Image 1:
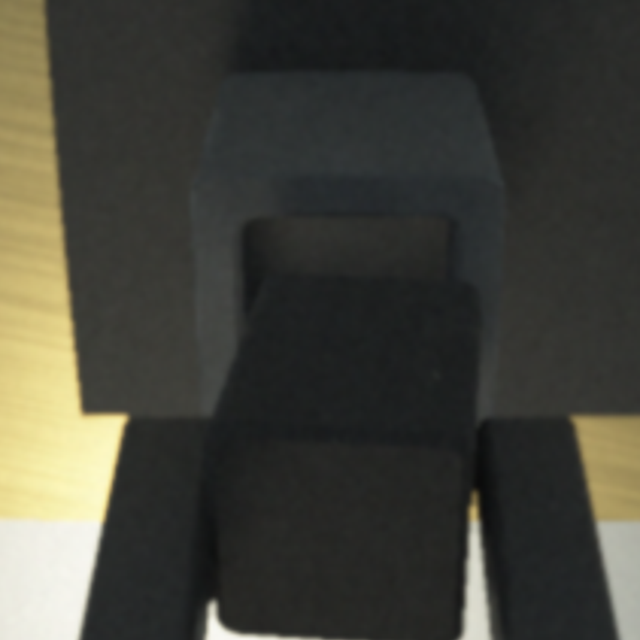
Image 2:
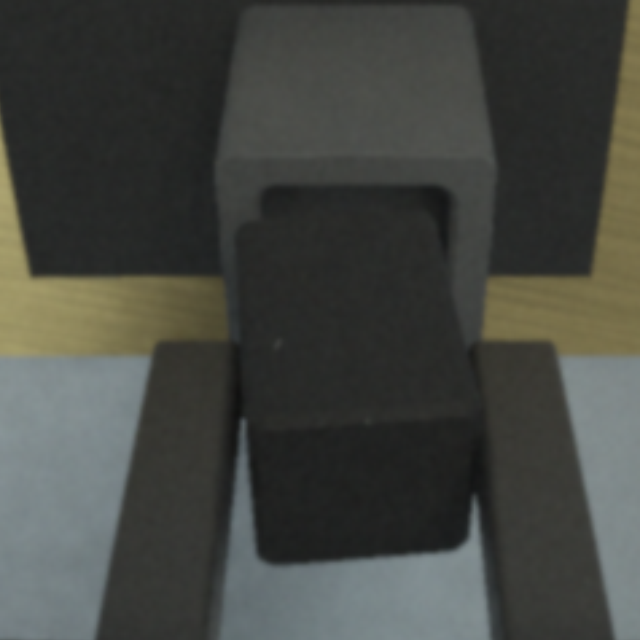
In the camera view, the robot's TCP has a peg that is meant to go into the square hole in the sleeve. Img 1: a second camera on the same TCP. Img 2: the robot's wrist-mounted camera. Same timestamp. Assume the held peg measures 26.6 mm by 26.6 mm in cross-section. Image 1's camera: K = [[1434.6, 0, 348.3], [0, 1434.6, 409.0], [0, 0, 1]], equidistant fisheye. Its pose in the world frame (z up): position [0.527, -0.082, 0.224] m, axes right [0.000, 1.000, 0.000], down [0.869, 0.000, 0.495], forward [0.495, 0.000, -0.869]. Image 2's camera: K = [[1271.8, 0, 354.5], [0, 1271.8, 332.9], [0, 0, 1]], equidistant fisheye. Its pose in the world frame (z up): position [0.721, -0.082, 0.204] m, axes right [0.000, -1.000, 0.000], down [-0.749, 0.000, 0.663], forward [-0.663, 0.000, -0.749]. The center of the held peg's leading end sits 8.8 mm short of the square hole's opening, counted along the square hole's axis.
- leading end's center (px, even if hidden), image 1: [371, 372]
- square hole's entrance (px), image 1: [348, 317]
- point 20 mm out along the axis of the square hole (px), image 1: [348, 393]
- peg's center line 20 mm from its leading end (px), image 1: [354, 455]
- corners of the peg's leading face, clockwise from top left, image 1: [271, 277], [473, 286], [465, 461], [276, 451]
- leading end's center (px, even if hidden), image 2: [335, 287]
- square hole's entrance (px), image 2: [355, 265]
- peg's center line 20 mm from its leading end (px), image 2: [349, 388]
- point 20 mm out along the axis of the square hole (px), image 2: [355, 360]
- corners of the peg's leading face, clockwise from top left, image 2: [242, 222], [425, 211], [419, 345], [252, 357]
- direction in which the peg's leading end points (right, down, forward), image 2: [-0.10, -0.67, 0.74]
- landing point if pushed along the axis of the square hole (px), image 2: [335, 248]
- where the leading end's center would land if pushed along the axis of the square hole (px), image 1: [370, 339]
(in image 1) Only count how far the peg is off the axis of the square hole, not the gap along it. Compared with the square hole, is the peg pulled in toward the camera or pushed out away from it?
Pushed out
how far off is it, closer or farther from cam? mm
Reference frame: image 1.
farther, 3.3 mm
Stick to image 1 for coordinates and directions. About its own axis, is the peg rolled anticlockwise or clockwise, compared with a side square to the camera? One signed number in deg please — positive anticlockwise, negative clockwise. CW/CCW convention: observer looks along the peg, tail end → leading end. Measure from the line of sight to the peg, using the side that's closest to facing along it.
9
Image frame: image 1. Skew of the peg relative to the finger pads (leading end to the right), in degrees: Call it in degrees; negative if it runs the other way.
6
